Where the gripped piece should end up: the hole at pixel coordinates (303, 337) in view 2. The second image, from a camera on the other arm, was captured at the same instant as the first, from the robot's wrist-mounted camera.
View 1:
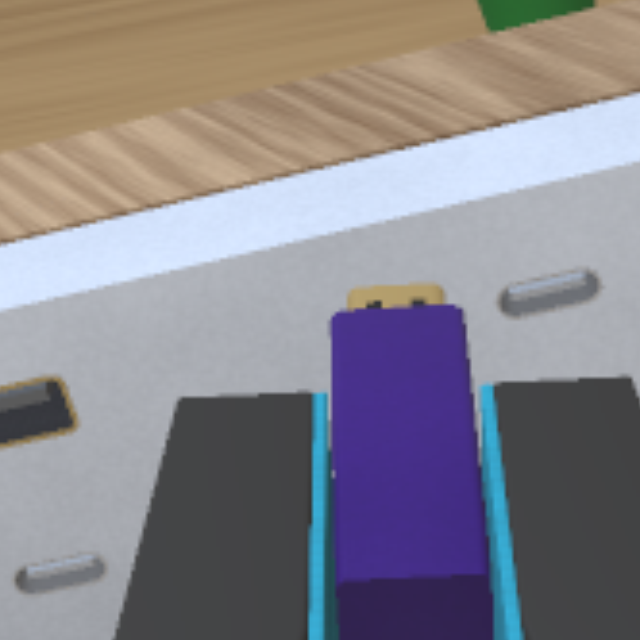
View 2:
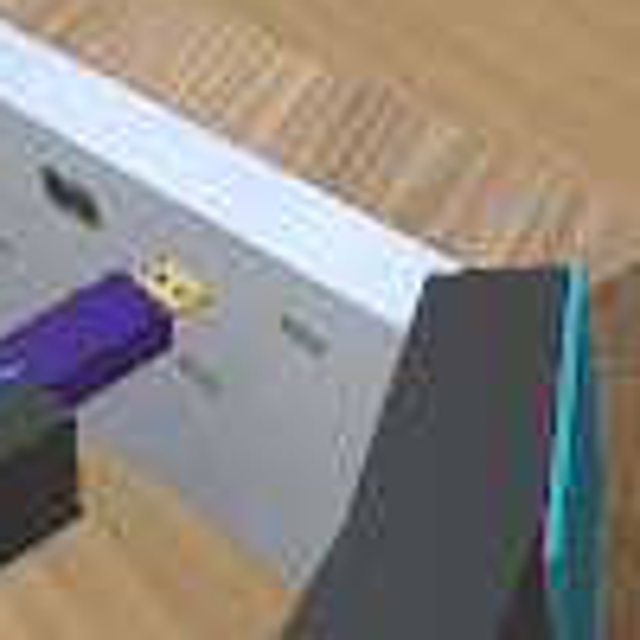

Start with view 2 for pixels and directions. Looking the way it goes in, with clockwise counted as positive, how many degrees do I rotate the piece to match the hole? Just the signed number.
-11
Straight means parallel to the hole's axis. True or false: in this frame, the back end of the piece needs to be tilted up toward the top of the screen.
True
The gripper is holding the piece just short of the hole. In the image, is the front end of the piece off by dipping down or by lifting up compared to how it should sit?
up
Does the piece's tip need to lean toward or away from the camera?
It needs to lean away from the camera.
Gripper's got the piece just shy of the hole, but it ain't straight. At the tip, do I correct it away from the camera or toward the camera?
Away
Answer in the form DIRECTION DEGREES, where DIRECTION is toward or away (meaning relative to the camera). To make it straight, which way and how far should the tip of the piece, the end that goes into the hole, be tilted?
away 2
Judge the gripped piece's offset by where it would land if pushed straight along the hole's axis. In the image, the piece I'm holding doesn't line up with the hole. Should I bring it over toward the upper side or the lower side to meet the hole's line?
lower
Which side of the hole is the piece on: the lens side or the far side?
the far side
